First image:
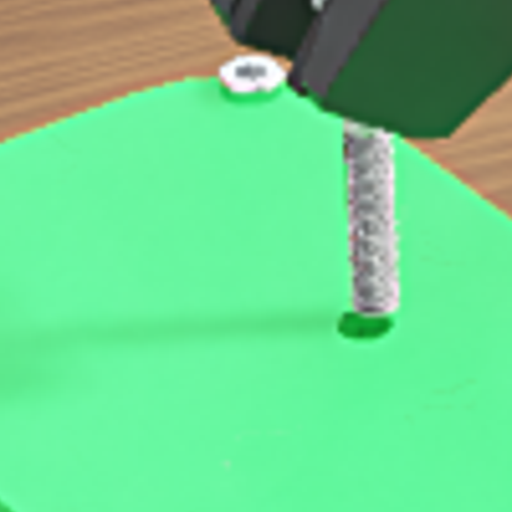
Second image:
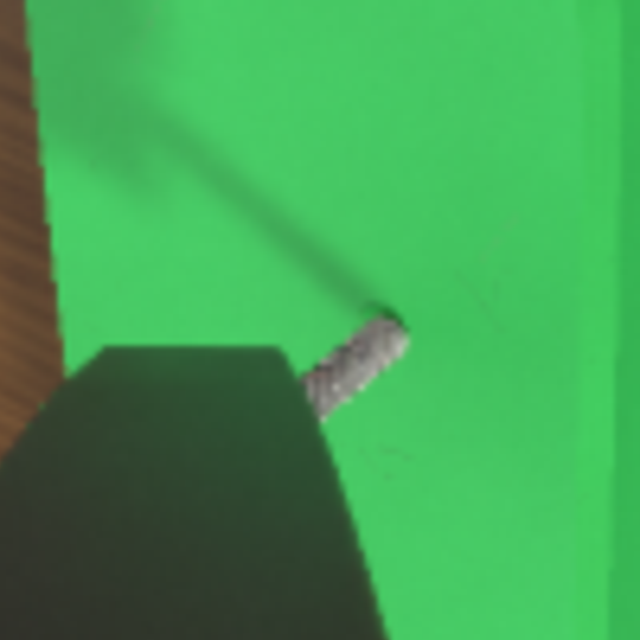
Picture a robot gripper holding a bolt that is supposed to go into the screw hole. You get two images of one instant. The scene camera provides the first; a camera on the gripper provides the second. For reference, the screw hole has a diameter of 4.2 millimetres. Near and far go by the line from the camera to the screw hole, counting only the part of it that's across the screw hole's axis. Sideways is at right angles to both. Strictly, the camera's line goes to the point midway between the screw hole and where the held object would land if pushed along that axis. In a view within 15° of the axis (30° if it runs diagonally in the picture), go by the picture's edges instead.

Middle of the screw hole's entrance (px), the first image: (364, 324)
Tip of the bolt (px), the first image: (375, 303)
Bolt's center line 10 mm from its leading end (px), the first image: (370, 197)
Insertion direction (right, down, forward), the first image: [0.04, 0.77, 0.63]
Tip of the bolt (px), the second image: (386, 337)
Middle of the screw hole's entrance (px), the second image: (382, 328)
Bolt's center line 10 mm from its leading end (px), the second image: (322, 389)
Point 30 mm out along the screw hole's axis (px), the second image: (172, 496)
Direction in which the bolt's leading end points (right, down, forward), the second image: [0.54, -0.34, 0.77]
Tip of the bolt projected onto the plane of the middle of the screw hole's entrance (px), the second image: (395, 330)
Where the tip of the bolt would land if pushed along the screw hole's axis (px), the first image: (375, 318)
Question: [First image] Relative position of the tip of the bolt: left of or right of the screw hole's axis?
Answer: Right
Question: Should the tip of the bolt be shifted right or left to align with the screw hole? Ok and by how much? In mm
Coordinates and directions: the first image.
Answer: 1.0 mm left
